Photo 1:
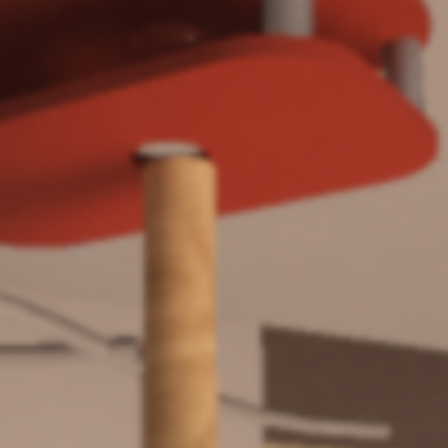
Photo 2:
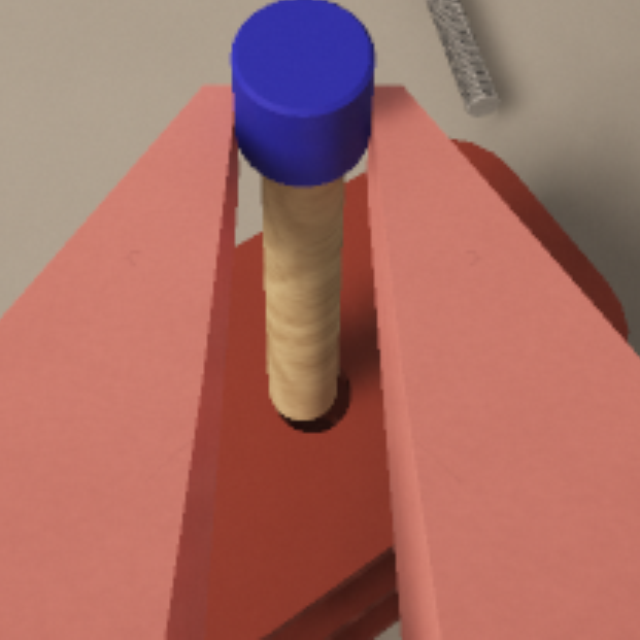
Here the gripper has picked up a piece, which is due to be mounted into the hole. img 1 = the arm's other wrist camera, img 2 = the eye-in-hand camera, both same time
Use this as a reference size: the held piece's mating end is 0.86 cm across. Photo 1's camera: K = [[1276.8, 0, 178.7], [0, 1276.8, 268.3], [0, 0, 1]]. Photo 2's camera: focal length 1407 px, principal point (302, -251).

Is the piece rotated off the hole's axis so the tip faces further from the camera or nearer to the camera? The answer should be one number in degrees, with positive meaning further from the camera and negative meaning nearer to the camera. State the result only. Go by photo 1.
0

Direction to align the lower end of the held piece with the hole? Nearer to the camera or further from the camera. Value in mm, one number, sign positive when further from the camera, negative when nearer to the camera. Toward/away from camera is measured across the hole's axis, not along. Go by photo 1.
-0.3
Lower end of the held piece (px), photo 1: (179, 170)
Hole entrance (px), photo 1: (169, 158)
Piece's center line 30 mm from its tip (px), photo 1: (179, 413)
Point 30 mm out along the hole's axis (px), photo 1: (169, 401)
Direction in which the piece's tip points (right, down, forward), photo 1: [0.00, -0.96, 0.29]
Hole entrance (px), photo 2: (312, 393)
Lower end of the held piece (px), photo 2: (303, 385)
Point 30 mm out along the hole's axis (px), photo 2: (313, 274)
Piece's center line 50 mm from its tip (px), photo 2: (303, 166)
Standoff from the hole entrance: 1.4 mm
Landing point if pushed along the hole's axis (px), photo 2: (303, 390)
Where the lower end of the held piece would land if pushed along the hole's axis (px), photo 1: (179, 159)
